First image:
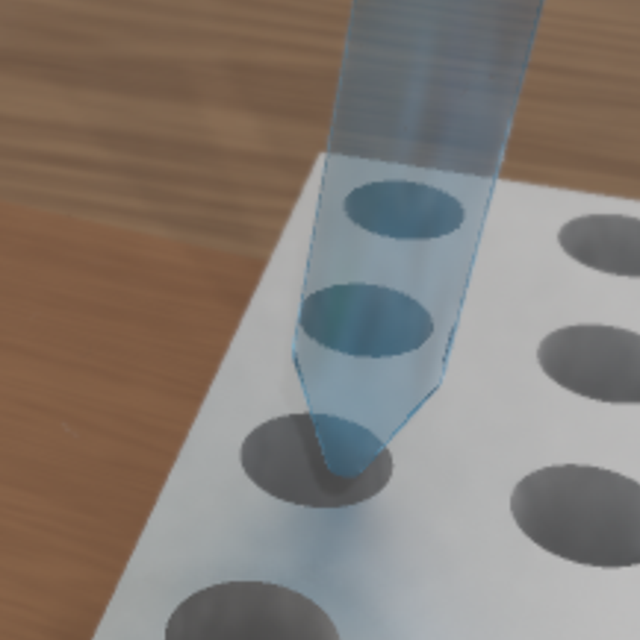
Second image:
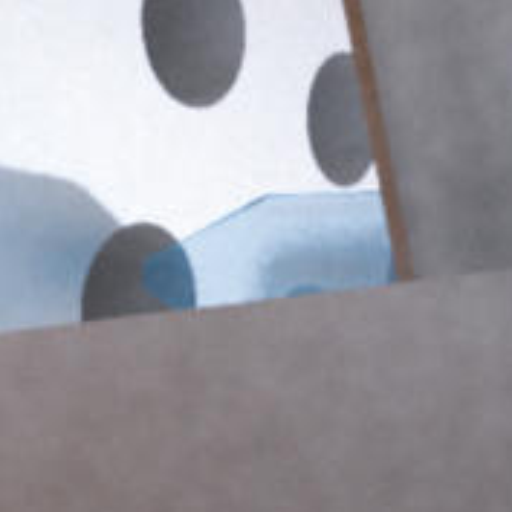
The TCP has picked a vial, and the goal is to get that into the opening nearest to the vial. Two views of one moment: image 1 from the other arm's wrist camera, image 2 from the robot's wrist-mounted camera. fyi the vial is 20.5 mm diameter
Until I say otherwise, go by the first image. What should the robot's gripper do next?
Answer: Tilt the vial's back end 3° left, pivoting on its leading end. Shift the vial 4.1 mm left and 1.4 mm farther from the camera. Then push it straight in.
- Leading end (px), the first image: (344, 465)
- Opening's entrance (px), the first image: (316, 458)
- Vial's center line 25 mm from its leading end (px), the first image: (377, 318)
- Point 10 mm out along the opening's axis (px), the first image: (323, 402)
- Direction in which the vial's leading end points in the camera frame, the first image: [-0.07, 0.74, 0.67]
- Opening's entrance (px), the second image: (141, 305)
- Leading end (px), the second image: (155, 275)
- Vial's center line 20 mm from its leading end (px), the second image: (285, 275)
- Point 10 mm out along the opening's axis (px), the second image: (205, 310)
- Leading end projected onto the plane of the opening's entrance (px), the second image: (152, 275)
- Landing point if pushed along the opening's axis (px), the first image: (344, 468)

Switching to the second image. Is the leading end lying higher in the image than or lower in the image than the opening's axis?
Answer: Higher

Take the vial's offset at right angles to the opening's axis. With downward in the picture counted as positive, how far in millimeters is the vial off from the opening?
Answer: -4.0 mm
